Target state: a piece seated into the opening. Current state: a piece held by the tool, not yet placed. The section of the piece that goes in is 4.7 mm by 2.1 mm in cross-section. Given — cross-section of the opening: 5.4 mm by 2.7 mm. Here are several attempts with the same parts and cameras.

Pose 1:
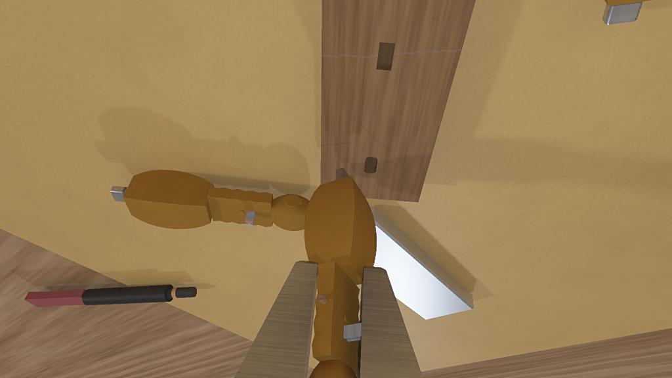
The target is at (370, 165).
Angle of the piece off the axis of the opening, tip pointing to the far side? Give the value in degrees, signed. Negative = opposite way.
1
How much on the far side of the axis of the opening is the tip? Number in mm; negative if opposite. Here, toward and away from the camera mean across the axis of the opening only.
1.5
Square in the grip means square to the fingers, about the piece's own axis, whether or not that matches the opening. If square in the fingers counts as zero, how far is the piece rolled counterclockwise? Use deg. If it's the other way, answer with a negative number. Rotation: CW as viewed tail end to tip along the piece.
28
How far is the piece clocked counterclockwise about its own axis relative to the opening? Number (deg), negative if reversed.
28
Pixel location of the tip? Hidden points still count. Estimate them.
(343, 174)

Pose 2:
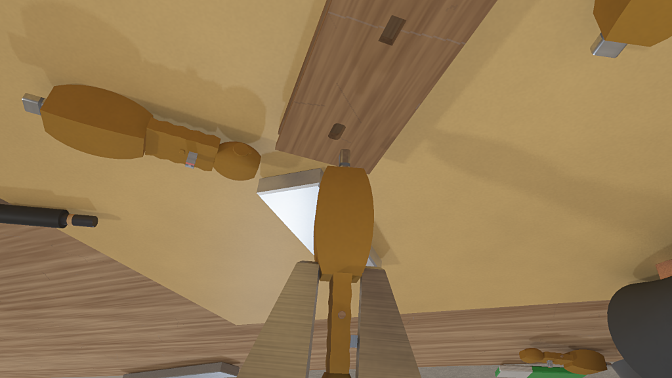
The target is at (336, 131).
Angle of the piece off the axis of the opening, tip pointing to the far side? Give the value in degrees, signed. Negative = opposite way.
-12
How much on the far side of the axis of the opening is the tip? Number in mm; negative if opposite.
-1.0
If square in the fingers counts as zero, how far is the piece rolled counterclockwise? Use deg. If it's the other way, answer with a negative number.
-4
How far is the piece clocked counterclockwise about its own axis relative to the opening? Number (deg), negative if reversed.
14
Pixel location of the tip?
(344, 153)

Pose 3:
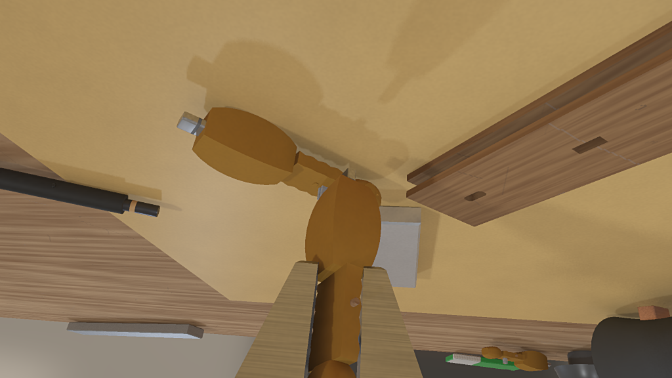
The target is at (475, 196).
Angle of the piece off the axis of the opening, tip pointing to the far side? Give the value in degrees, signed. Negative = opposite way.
11
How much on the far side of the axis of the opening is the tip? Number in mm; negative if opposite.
-12.2
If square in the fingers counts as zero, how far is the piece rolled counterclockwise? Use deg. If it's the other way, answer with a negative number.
-30
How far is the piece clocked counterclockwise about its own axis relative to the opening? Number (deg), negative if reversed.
2
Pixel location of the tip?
(347, 174)
